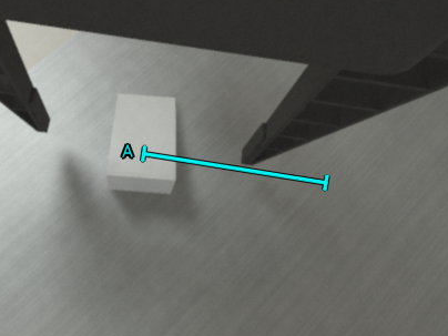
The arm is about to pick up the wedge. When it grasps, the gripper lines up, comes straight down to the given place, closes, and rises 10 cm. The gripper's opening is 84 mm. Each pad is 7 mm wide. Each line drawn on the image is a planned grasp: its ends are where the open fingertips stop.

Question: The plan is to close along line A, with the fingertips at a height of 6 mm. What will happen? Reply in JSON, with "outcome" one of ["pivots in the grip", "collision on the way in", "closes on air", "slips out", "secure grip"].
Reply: {"outcome": "collision on the way in"}
